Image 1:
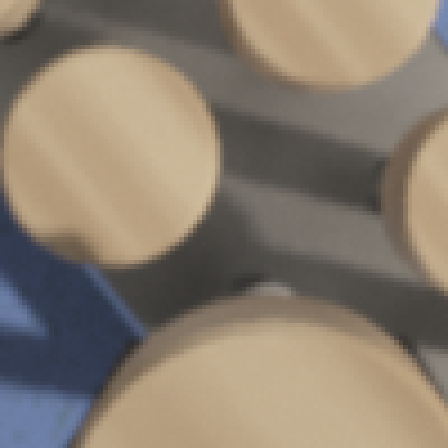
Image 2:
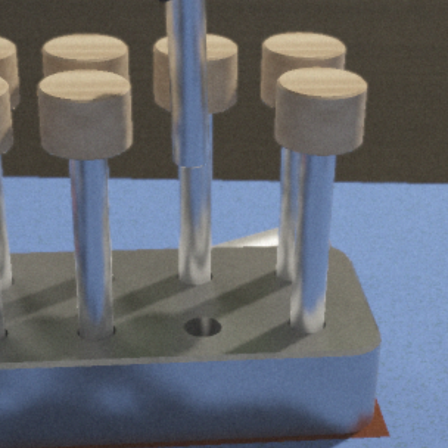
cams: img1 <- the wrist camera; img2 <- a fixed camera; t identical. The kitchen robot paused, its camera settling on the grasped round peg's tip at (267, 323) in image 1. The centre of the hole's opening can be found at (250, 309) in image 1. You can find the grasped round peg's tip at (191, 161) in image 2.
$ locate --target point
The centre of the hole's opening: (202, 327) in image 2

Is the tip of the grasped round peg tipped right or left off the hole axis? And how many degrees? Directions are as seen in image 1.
4° right
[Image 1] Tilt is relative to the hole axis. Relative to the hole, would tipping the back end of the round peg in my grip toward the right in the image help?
Yes
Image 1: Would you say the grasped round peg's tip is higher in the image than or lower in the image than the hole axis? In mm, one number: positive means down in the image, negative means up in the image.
-2.9
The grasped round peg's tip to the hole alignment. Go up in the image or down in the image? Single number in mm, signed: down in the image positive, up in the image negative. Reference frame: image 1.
2.9
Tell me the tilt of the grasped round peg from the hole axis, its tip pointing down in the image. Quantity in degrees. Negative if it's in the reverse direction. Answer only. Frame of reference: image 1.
0
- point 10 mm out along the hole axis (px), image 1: (254, 318)
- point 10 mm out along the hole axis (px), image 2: (202, 289)
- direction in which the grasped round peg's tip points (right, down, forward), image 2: [0.01, 0.82, 0.57]
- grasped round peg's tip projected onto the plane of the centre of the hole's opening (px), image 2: (191, 324)
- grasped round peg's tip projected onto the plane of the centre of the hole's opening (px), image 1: (246, 286)
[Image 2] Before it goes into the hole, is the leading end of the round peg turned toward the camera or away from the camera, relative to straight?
away
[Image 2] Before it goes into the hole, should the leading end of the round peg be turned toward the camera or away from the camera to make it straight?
toward
